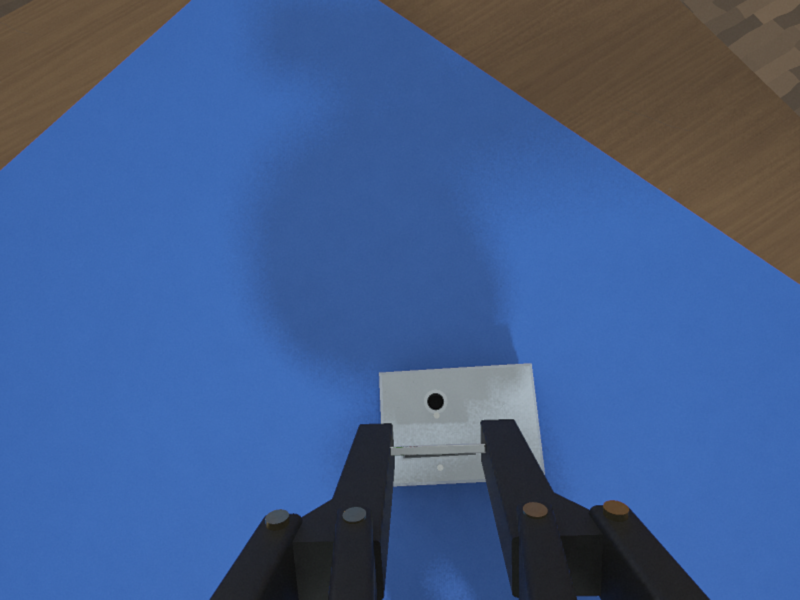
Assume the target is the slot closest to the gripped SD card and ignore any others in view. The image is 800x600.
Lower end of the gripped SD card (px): (438, 447)
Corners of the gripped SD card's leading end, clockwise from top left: (400, 445), (476, 443), (477, 450), (400, 452)
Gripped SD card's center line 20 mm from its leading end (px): (437, 449)
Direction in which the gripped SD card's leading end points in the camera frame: [0.08, 0.26, 0.96]
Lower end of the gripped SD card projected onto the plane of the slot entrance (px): (438, 447)
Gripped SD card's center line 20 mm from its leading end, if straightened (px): (439, 449)
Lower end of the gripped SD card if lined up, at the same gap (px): (439, 453)

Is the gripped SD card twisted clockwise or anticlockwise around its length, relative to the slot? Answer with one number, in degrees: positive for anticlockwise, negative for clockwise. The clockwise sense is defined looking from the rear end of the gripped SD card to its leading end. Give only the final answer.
-1

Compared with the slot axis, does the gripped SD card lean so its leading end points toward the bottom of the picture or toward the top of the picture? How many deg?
0°

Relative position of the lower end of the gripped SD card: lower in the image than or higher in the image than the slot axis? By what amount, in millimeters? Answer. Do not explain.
1.8 mm higher

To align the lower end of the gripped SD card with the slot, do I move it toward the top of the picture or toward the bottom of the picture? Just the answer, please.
Down
